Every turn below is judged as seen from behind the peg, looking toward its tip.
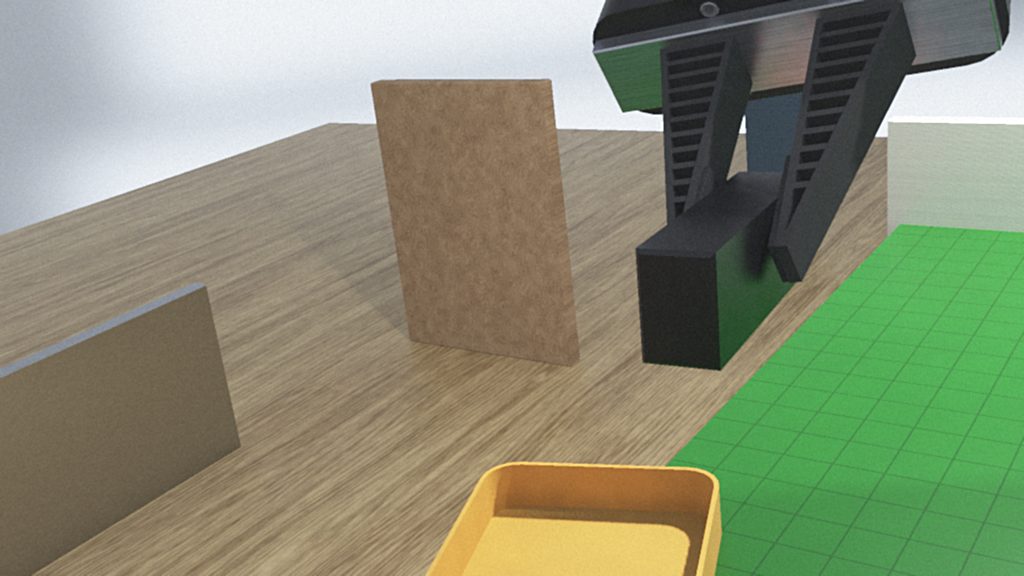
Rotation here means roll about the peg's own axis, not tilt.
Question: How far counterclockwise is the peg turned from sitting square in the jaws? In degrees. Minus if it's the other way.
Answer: 8.2

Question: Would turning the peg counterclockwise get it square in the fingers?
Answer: no
